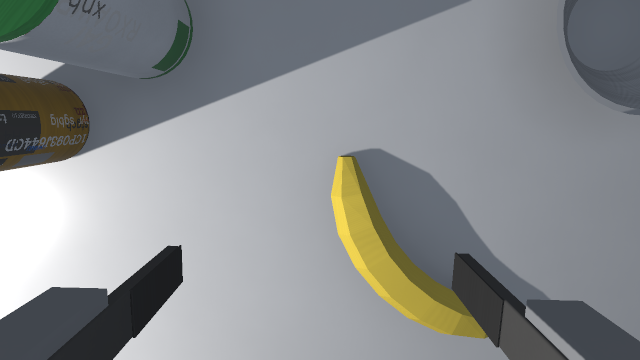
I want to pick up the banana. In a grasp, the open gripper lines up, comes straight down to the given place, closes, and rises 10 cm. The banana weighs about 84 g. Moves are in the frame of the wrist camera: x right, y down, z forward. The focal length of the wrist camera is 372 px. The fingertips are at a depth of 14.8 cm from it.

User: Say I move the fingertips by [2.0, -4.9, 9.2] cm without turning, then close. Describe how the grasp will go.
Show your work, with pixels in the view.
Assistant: Open fingertips: [266, 156] and [433, 160]
Their height above the table: 1.0 cm
Way in: clear.
The fingers overlap it by 0.5 cm from their tips.
They meet a corner or a slope.
That's too steep for friction to hold.
Answer: It slips out of the fingers as they lift.
